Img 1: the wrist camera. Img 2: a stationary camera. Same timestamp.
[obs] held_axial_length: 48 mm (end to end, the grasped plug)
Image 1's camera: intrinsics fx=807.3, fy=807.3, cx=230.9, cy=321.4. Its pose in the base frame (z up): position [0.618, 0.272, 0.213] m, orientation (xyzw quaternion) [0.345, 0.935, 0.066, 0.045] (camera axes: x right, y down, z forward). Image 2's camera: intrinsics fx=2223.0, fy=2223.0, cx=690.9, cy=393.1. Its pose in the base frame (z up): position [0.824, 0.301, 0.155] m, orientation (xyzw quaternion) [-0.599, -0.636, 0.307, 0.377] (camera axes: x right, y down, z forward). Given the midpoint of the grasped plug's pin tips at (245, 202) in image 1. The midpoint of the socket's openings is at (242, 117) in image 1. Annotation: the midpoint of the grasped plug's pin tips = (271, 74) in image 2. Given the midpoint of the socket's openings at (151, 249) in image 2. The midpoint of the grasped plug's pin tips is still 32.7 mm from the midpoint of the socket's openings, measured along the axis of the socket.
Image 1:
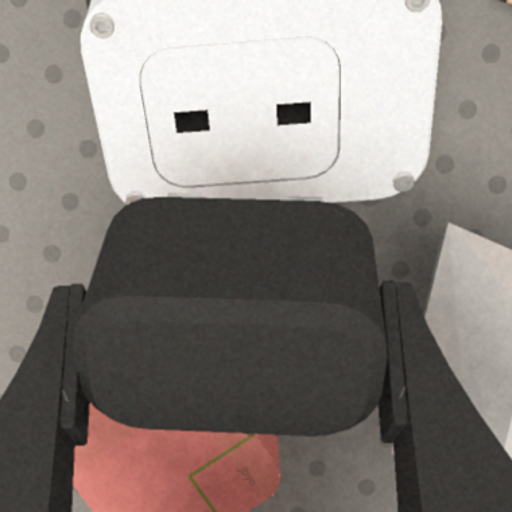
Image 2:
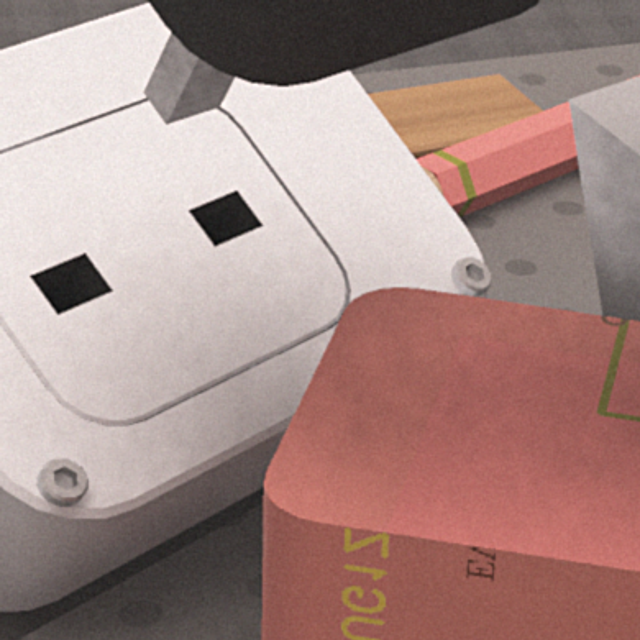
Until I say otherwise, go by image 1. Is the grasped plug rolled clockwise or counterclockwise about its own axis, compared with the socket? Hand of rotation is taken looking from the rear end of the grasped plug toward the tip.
clockwise

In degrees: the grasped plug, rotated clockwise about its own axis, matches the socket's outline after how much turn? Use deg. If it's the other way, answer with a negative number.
-4

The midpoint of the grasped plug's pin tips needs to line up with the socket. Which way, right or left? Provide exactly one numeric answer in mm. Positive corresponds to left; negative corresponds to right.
0

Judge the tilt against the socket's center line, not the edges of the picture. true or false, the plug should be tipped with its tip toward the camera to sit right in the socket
true

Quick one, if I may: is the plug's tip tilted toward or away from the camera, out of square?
Away

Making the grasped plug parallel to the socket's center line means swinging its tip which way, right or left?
left

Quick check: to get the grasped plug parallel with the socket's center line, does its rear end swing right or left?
right

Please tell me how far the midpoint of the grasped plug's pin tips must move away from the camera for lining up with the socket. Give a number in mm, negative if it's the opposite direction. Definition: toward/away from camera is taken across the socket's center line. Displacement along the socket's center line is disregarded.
1

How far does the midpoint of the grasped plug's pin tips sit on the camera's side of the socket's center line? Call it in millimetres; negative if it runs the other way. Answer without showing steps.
1

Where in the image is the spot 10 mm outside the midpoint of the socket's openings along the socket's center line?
(243, 141)

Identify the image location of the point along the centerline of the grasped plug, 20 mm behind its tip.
(238, 265)

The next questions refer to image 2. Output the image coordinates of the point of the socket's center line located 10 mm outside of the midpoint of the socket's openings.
(186, 200)

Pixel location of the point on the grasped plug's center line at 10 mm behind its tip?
(305, 10)

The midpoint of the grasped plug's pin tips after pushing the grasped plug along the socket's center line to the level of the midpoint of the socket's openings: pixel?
(147, 246)

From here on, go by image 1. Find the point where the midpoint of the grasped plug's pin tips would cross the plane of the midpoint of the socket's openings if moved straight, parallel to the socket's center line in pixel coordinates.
(241, 115)
